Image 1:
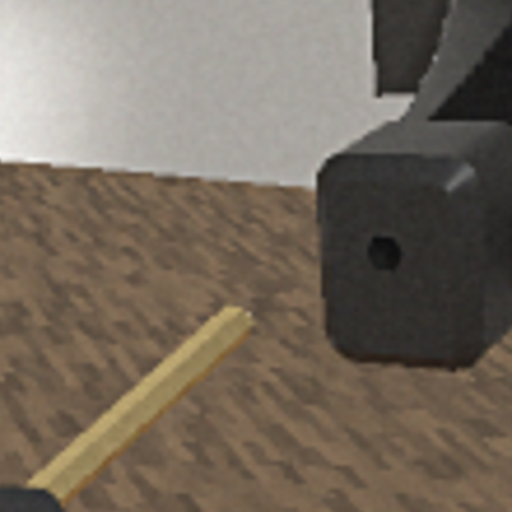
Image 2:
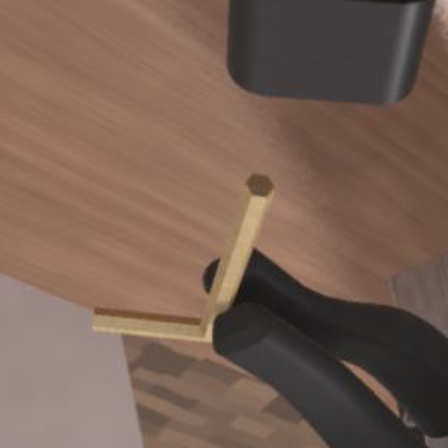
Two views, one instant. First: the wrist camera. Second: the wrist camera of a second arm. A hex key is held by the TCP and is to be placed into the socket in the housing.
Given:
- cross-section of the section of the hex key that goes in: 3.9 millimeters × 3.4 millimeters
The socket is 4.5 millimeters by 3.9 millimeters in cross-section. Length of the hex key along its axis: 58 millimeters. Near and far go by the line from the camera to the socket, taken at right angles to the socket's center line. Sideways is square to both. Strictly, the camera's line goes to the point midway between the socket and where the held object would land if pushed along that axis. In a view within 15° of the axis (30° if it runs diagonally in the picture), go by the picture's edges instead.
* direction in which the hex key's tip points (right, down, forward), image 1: [0.62, -0.58, 0.52]
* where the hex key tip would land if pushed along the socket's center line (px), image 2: [272, 42]
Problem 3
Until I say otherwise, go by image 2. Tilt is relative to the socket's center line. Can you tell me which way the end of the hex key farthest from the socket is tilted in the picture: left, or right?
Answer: Left
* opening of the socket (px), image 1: [384, 253]
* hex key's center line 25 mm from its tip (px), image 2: [233, 262]
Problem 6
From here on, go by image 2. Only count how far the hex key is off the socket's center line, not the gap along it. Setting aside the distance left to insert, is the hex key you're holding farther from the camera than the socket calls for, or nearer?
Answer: Nearer
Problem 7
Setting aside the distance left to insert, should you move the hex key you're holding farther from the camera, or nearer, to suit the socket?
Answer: Farther
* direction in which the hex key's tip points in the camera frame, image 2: [0.22, -0.23, -0.95]
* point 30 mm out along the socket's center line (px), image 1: [253, 350]
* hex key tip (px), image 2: [259, 185]
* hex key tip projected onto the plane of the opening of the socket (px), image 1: [346, 243]
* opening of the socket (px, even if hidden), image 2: [314, 39]
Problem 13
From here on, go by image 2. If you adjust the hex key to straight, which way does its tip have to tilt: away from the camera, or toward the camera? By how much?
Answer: Away from the camera, 10 degrees
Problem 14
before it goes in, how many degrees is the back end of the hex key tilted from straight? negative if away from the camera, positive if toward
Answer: -10°
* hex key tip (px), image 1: [238, 320]
